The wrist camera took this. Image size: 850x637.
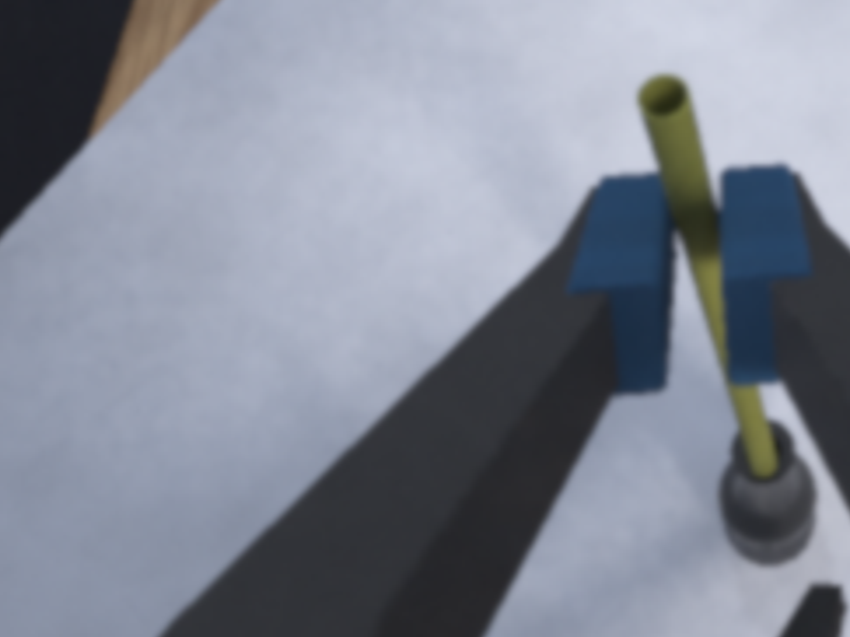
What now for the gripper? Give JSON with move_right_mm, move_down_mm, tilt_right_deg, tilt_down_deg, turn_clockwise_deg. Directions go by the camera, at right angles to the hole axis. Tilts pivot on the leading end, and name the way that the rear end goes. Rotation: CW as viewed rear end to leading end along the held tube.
{"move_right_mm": -0.2, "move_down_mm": -3.2, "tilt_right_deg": 3, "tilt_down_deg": 1, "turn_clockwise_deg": 0}

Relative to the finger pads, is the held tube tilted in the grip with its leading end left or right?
right

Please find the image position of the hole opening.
(763, 450)

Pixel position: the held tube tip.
(763, 463)

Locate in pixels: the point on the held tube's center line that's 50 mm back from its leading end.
(746, 399)

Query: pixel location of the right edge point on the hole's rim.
(782, 450)

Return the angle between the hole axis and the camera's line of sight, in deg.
13°

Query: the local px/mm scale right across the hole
4.3

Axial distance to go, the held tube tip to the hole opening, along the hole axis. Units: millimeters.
Unclear from nearly end-on: probably 0 to 14 mm. A look from the side would help.

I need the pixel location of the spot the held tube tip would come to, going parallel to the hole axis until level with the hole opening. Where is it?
(763, 464)

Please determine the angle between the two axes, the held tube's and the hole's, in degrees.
3°
